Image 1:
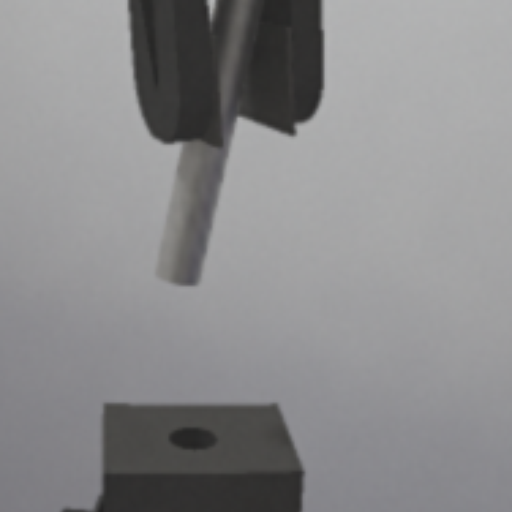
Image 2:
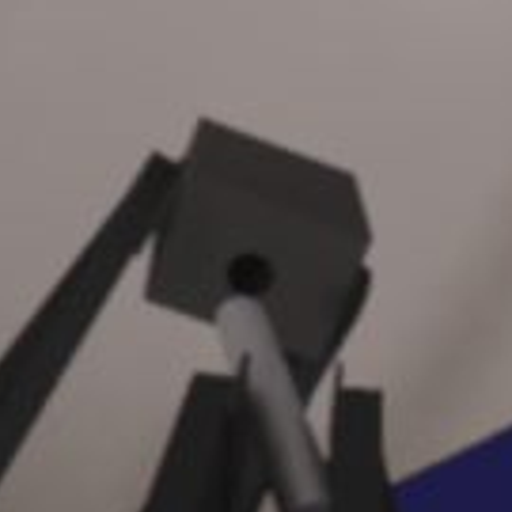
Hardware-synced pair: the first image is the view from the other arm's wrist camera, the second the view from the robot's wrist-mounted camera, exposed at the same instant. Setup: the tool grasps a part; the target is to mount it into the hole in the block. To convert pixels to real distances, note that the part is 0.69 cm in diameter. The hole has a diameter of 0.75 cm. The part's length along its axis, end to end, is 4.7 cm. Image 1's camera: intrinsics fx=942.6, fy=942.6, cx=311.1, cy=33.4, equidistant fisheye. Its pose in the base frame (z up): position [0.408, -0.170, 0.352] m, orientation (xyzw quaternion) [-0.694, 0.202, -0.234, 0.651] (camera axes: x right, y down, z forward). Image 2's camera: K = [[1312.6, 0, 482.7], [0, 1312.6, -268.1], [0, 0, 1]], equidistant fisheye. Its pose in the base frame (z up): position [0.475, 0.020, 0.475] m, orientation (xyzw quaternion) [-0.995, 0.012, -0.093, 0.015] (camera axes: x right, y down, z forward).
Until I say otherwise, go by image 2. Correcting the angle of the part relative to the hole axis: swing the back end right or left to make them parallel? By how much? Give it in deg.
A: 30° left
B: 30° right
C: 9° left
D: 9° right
C
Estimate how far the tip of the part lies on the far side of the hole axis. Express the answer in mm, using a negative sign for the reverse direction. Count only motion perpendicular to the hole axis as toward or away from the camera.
-3.8
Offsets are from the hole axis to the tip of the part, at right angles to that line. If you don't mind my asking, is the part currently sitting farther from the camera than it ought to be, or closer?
closer
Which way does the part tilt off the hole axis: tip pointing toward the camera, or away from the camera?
Toward
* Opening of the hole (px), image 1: (193,438)
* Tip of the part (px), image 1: (177,277)
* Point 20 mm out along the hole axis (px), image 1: (196,319)
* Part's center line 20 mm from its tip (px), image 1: (205,147)
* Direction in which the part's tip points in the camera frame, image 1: [-0.23, 0.97, 0.04]
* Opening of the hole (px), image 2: (250,275)
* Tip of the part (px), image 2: (240,320)
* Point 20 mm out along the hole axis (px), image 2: (252,328)
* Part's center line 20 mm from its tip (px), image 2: (267,396)
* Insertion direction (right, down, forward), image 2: [-0.18, 0.02, 0.98]
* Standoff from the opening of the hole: 25.5 mm
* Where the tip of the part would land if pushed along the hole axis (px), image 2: (239,252)
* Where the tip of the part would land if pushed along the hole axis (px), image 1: (173,429)
